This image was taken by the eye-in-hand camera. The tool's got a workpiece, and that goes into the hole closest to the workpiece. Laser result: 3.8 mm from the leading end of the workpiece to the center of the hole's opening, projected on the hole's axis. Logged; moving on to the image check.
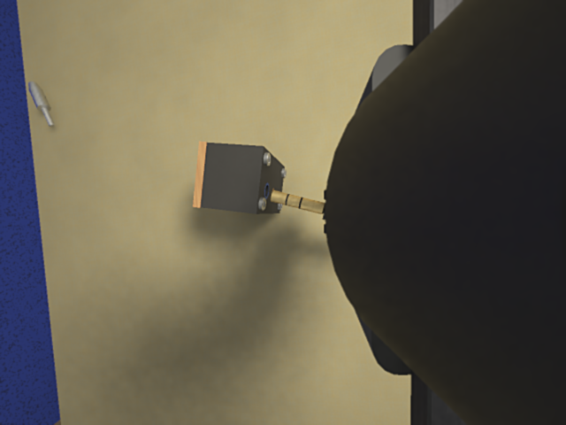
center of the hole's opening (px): x=266, y=190
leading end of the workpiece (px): x=271, y=195
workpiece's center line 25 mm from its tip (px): x=315, y=206
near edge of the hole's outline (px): x=265, y=190
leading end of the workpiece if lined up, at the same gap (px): x=273, y=191
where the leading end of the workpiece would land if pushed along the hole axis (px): x=264, y=194
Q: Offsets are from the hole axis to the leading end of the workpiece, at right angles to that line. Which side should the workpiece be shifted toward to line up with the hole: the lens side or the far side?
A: the far side
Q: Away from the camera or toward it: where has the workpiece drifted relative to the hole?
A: Toward it
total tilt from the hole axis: 8°
